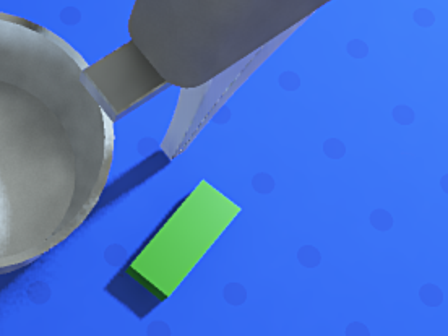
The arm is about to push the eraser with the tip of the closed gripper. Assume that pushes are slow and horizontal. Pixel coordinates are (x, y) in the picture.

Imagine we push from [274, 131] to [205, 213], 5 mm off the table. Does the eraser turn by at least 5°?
No.
